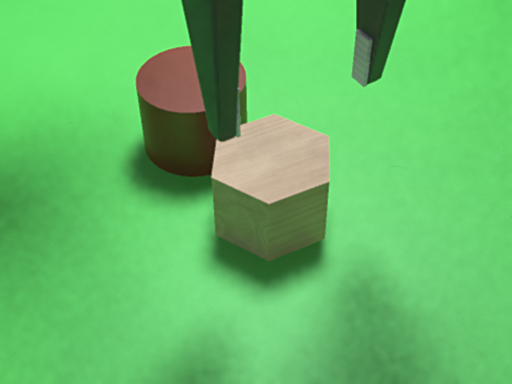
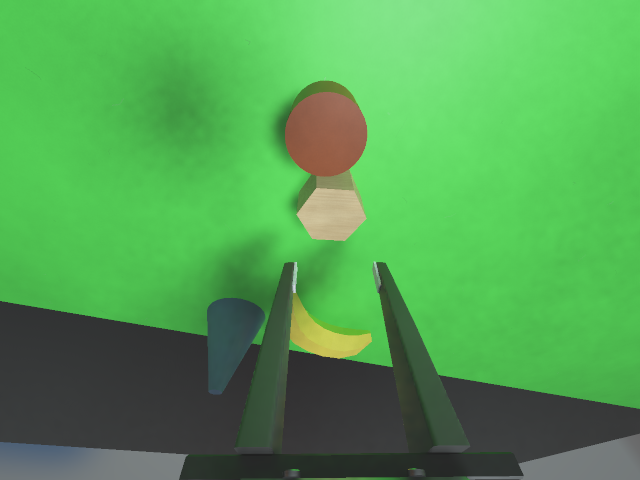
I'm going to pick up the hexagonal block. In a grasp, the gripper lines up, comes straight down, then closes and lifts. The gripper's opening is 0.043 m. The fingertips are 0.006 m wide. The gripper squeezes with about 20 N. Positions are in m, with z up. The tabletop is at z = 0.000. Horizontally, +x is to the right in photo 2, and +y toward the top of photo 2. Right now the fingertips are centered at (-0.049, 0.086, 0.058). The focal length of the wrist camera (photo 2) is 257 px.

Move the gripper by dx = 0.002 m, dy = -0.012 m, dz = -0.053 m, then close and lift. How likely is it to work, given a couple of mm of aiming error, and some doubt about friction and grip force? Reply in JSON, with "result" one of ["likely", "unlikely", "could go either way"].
{"result": "could go either way"}

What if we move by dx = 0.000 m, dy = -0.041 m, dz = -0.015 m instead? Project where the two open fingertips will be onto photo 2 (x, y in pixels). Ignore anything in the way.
(301, 290) and (361, 290)

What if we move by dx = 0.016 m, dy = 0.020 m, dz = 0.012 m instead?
(325, 253) and (414, 253)
